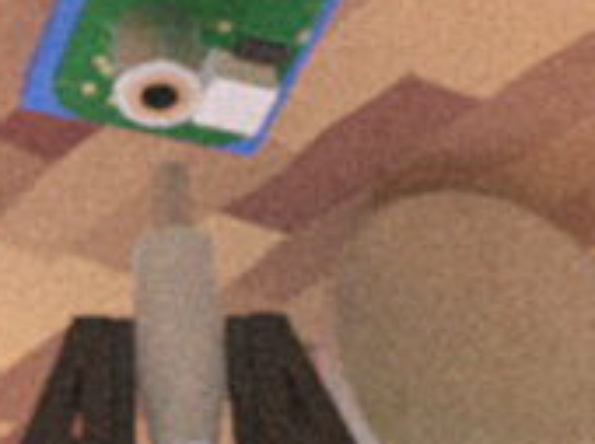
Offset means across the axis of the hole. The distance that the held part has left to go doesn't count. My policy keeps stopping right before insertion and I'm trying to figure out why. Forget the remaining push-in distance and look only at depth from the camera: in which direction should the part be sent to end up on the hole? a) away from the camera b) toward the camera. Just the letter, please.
b
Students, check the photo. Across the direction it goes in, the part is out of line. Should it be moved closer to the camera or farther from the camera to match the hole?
Closer
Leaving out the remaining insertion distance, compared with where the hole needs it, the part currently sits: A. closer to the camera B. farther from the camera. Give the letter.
B
